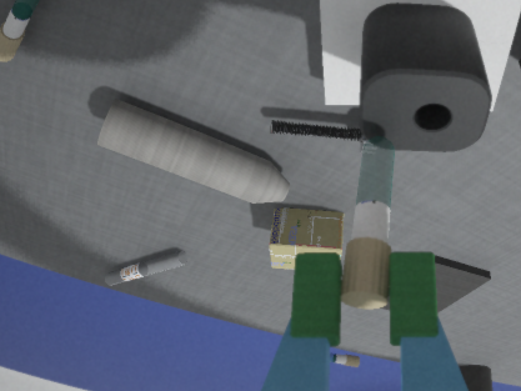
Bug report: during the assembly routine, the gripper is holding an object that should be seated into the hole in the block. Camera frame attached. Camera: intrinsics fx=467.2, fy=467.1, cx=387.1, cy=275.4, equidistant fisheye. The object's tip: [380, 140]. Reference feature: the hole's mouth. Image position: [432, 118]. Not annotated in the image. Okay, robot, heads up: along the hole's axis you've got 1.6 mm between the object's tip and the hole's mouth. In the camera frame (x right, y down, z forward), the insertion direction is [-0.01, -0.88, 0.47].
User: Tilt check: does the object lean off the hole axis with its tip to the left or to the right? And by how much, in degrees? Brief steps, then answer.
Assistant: Tip at [380, 140]
30 mm back along its center line: [370, 233]
If it were straight, that would be at [380, 230]
The difference has a component of 10.5 px to the left
At about 4.15 px/mm, that's 10.5 / 4.15 = 2.5 mm
Its rear end leans asin(2.5 / 30) = 5° that way, so its tip points to the right
=> 5° right
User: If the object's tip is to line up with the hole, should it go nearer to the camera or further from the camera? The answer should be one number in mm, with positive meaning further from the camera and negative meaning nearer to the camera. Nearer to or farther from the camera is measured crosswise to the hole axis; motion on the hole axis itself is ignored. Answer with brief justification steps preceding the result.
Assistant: Tip at [380, 140], hole at [432, 118]
Gap along the axis ≈ 1.6 mm
Pushed straight in, it lands at [380, 136]
Its miss has a component of 15.8 px further from the camera
Scale that way ≈ 2.6 px/mm
Offset = 15.8 / 2.6 = 6.1 mm
=> -6.1
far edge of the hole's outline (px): [432, 131]
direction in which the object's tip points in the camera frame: [0.07, -0.90, 0.42]
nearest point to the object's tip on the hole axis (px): [433, 122]
